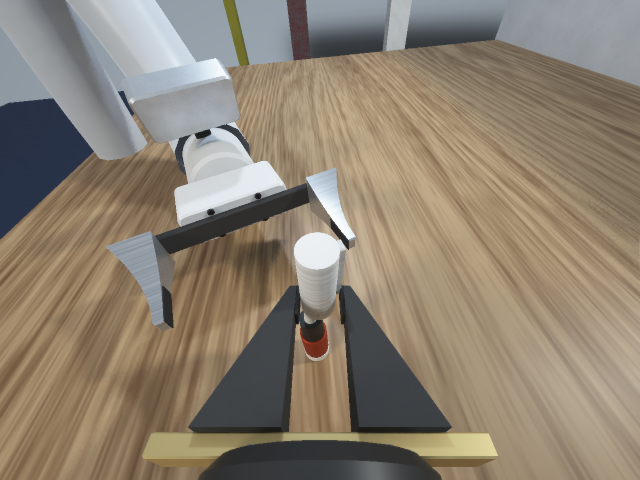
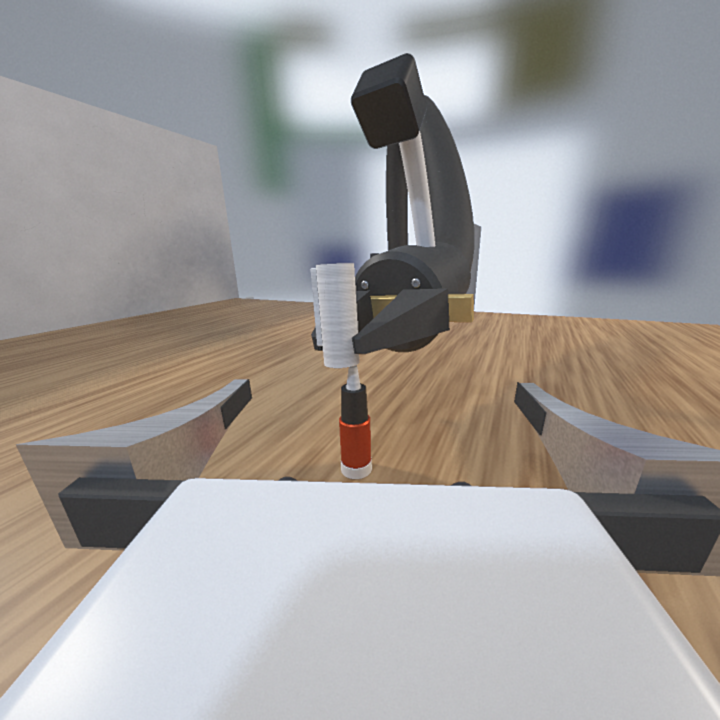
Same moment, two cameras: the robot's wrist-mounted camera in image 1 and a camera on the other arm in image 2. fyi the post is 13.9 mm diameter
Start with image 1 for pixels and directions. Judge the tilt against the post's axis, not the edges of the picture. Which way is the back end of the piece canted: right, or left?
It's canted right.
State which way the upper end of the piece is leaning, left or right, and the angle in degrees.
Right, 3 degrees
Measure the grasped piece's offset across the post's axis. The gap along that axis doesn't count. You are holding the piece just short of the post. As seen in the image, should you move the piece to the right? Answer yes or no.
No
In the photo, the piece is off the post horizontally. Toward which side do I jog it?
The left side
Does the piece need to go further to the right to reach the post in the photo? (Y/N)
N
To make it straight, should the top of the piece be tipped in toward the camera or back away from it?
It should be tipped 3 degrees back away from the camera.
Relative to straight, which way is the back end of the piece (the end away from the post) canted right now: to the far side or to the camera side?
Camera side
